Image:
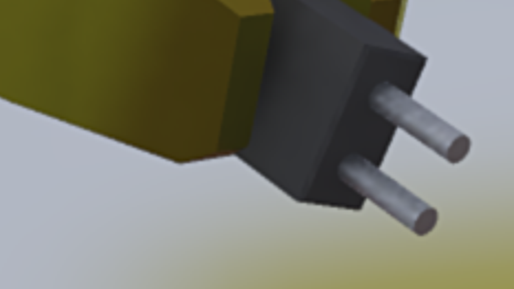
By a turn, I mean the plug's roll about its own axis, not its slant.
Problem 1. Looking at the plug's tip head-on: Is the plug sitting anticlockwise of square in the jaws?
No
